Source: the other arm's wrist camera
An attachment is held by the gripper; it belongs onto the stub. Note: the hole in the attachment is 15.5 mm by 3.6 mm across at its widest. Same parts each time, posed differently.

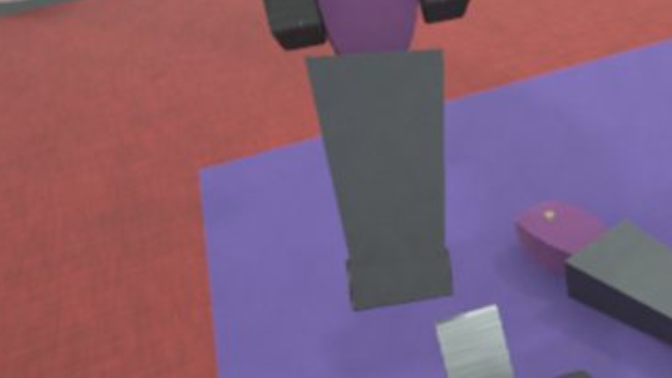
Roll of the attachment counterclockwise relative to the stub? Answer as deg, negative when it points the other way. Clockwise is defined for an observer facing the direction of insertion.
3.7

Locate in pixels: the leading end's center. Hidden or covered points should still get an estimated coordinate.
(402, 299)

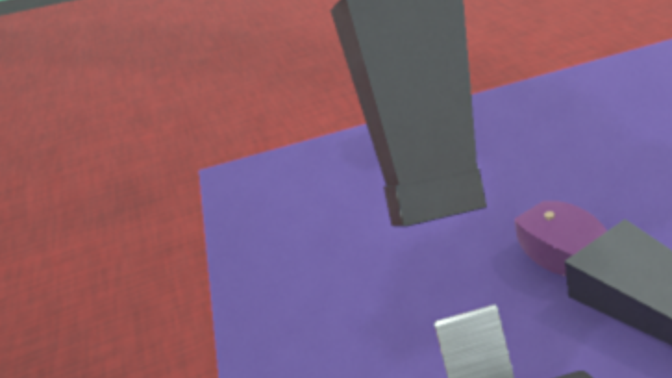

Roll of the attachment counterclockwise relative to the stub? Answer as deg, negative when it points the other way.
16.8

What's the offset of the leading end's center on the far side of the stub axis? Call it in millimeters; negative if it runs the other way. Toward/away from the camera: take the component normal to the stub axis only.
14.7

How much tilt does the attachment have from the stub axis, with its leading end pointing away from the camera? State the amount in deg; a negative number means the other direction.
0.9

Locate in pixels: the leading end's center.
(439, 217)

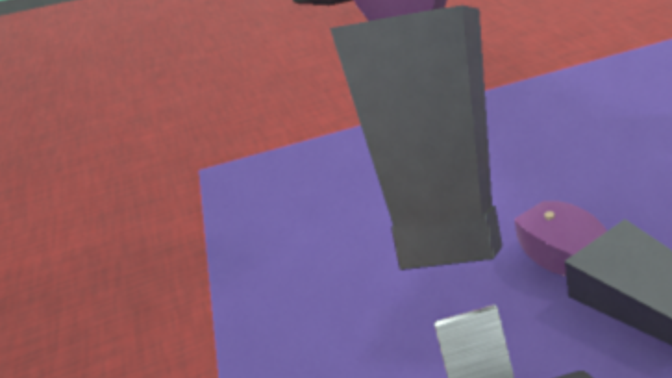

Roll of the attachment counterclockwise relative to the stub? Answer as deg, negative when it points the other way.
-22.2

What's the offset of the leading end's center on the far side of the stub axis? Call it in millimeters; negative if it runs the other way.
0.0

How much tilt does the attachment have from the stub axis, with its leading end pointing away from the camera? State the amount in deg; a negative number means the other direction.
6.6

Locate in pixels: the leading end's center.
(452, 258)

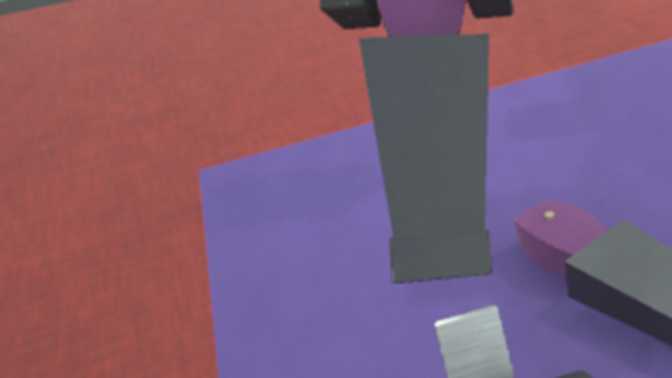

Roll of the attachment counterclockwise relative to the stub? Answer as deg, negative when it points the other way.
-2.2

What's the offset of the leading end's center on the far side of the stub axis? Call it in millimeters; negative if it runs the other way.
1.4

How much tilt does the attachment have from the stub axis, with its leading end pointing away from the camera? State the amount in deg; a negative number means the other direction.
-4.4

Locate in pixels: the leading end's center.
(442, 277)

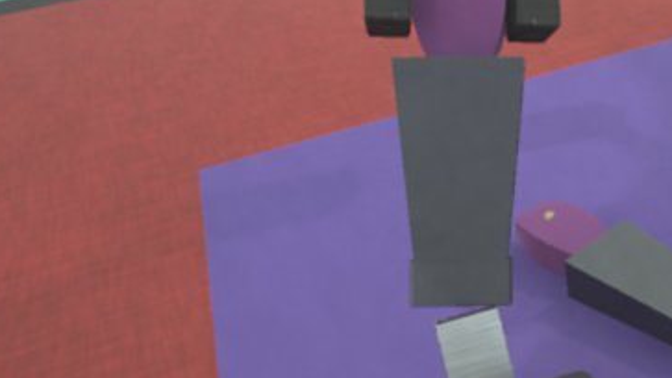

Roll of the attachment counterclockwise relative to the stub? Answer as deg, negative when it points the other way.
-11.9

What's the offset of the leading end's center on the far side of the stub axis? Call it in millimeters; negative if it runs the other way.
-2.4

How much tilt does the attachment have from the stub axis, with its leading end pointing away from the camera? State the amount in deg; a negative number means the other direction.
-2.7

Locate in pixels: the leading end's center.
(463, 303)

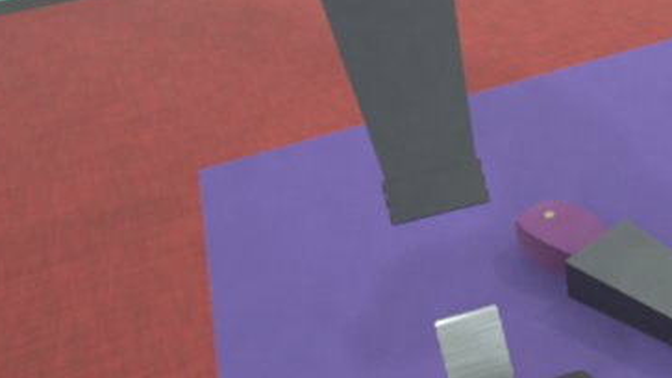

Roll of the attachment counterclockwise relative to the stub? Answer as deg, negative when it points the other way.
0.0

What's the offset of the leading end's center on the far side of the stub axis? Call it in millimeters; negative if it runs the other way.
0.0

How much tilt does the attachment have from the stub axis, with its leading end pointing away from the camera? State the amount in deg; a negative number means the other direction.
0.0

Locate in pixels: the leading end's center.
(440, 212)

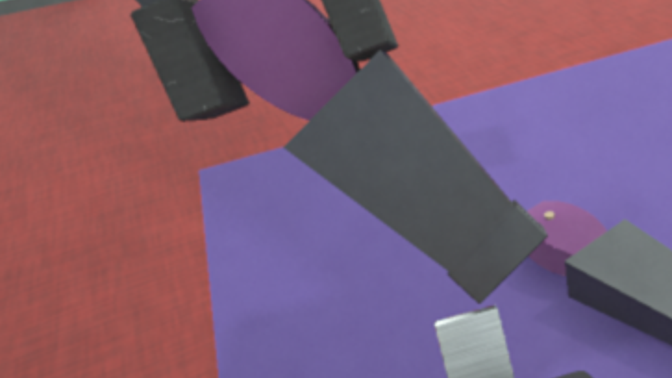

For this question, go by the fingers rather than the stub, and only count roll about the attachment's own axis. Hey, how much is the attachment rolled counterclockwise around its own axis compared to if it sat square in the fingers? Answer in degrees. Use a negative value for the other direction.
1.0

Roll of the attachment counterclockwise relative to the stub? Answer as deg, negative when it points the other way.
-9.3

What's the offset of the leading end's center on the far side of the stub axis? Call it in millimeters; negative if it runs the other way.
1.0

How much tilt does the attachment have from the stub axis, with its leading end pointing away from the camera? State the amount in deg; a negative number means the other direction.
2.7

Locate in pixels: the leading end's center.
(512, 265)

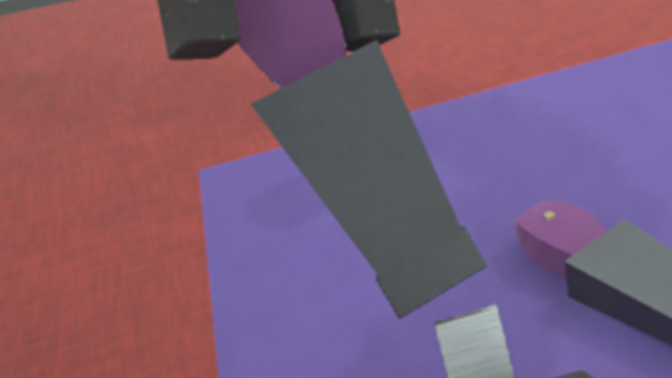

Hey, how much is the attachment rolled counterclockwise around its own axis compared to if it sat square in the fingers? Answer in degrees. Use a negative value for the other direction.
-26.2

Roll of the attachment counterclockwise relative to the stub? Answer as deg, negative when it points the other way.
1.6

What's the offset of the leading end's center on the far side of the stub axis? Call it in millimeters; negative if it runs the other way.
-1.3

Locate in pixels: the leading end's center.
(442, 289)
